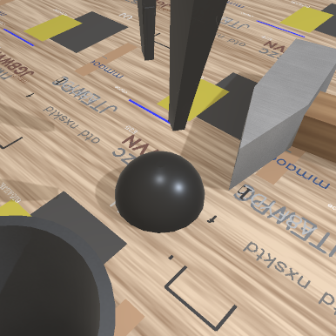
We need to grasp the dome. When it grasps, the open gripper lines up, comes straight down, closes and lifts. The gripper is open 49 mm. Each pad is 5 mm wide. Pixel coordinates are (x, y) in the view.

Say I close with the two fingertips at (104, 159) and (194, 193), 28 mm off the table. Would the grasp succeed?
No
